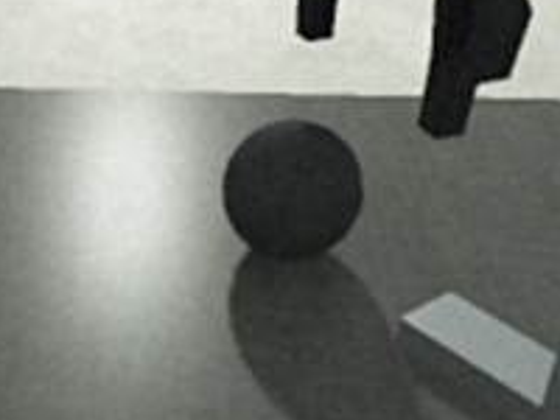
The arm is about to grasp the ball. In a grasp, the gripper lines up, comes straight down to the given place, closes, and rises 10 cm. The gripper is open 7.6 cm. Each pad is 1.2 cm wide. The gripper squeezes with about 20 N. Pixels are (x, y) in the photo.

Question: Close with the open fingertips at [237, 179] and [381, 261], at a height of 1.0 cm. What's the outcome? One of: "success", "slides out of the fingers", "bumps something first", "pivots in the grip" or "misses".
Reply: success
